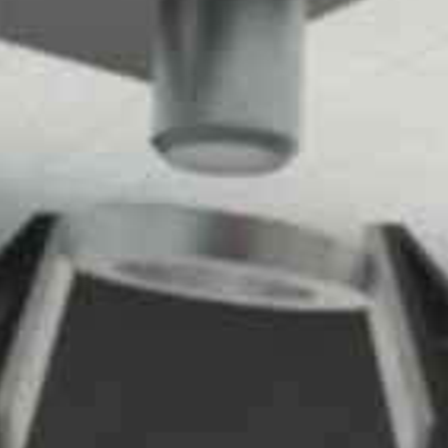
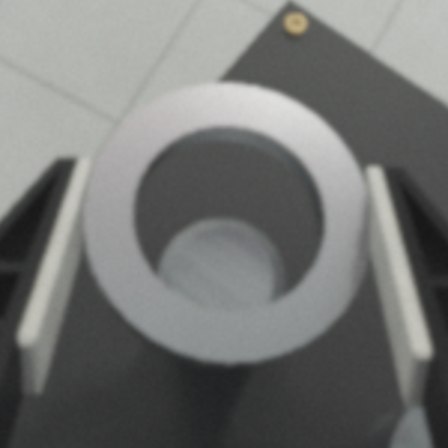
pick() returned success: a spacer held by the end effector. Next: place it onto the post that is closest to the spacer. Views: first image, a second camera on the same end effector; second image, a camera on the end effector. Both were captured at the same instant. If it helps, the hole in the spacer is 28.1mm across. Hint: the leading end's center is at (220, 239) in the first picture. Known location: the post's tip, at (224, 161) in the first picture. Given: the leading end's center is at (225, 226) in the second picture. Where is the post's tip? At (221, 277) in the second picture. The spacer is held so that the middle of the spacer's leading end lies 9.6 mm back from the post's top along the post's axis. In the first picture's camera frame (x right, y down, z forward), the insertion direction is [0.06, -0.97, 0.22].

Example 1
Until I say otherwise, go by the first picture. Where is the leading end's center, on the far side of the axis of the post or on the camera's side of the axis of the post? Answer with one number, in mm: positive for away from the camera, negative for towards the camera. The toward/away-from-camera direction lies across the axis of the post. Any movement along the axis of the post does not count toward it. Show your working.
The first picture: leading end at (220, 239), post at (224, 161)
The second picture: leading end at (225, 226), post at (221, 277)
Let g be the gap along the axis, d the offset away from the first picture's camera, and s the offset to the right in the first picture
s ≈ -0.1 mm
In the first picture it looks 10.7 mm out along the axis: 0.96 g + 0.26 d = 10.7
In the second picture it looks 7.5 mm out along the axis: 0.23 g + 0.97 d - 0.07 s = 7.5
Solving: g = 9.7 mm, d = 5.4 mm
Final answer: 5.4
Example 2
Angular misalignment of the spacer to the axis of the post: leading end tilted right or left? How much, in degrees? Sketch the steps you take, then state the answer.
Leading end at (220, 239)
10 mm back along its center line: (209, 311)
If it were straight, that would be at (216, 312)
The difference has a component of 6.6 px left
At about 7.4 px/mm, that's 6.6 / 7.4 = 0.9 mm
Its tail end leans asin(0.9 / 10) = 5° that way, so its leading end points right
Final answer: Right, 5°
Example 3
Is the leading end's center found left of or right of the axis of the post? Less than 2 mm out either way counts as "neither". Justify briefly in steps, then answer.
Leading end at (220, 239), post at (224, 161)
Gap along the axis ≈ 9.6 mm
Pushed straight on, it lands at (223, 172)
Its miss has a component of 0.6 px left
Scale that way ≈ 7.31 px/mm
Offset = 0.6 / 7.31 = 0.1 mm
Final answer: neither
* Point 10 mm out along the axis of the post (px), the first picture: (221, 234)
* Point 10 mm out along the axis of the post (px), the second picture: (223, 261)
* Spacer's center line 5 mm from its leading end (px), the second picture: (229, 216)
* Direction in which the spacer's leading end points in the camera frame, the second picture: [-0.10, 0.37, 0.92]
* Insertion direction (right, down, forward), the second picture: [-0.01, 0.36, 0.93]
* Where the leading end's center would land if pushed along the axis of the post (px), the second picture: (223, 243)
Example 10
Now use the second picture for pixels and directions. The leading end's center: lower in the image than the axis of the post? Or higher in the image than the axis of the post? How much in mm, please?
Higher, 5.5 mm
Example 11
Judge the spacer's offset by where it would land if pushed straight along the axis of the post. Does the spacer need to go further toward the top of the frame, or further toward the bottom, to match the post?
Further toward the bottom
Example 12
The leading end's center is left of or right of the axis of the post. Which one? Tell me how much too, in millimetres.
Right, 0.3 mm
